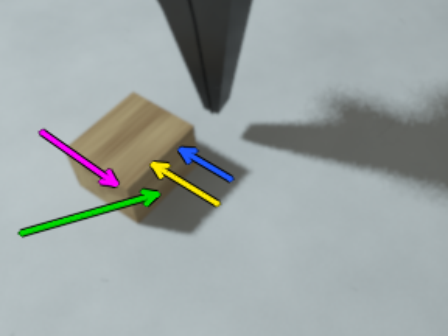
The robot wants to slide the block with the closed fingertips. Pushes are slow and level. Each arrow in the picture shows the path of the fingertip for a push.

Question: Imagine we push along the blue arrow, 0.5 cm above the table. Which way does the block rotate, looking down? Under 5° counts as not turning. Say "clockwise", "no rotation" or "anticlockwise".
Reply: anticlockwise
